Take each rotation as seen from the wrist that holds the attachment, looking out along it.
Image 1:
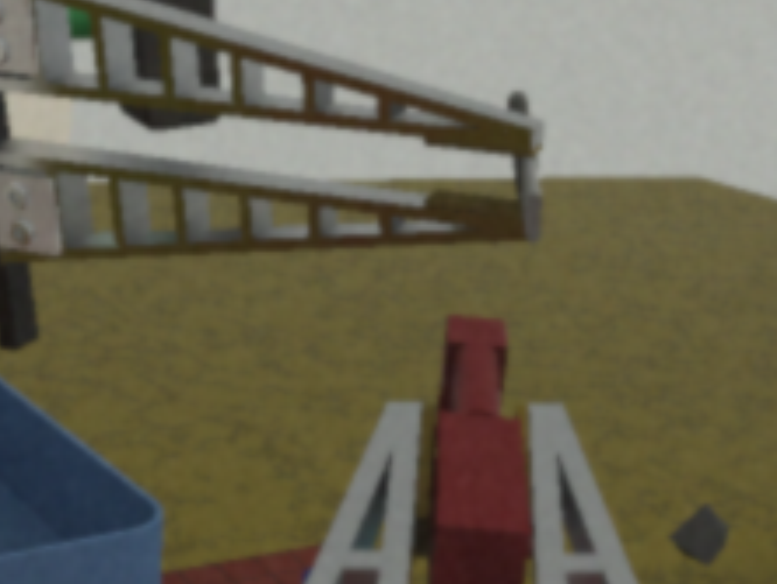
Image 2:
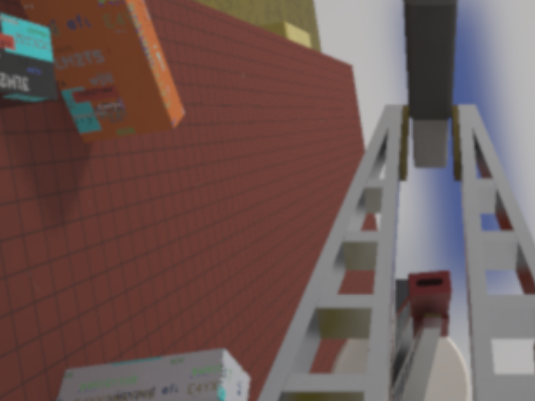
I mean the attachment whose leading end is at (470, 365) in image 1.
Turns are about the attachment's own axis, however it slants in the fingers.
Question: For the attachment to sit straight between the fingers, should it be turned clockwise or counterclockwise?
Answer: Counterclockwise
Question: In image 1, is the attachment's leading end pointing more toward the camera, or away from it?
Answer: Away
